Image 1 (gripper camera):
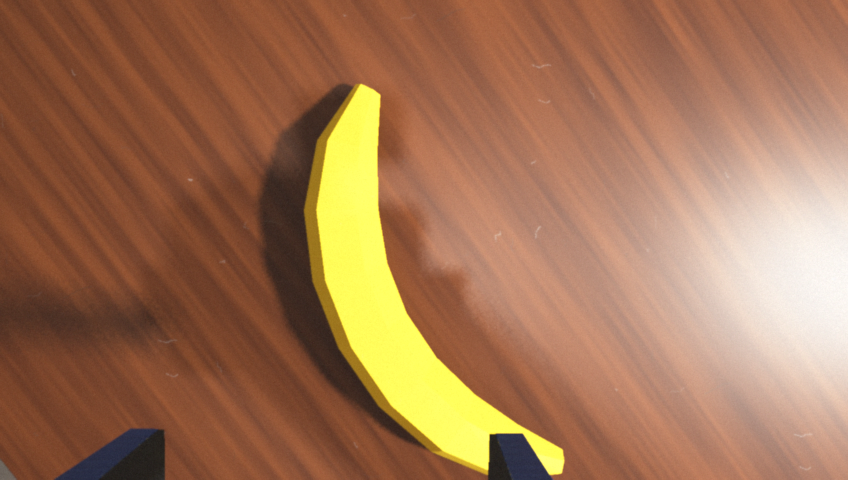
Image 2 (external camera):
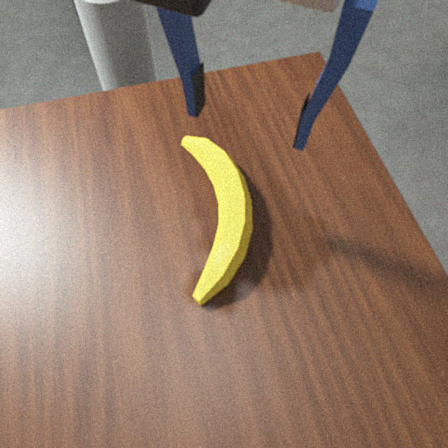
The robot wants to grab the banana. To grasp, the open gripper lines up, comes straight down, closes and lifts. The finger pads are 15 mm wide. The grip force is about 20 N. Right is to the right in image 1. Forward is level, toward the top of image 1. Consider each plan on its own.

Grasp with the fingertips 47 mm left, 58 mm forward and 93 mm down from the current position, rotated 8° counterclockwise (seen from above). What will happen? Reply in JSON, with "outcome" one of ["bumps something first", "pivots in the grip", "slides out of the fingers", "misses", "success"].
{"outcome": "bumps something first"}

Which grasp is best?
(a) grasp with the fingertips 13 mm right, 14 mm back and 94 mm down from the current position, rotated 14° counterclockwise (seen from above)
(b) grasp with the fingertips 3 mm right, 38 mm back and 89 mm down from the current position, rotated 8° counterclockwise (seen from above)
(a)

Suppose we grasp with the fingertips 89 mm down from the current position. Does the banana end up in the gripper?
No

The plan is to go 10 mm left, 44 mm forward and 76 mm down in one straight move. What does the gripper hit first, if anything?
Nothing

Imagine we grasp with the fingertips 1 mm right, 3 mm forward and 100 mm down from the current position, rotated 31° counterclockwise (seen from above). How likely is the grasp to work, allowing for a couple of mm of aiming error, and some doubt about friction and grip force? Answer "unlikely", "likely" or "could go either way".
likely
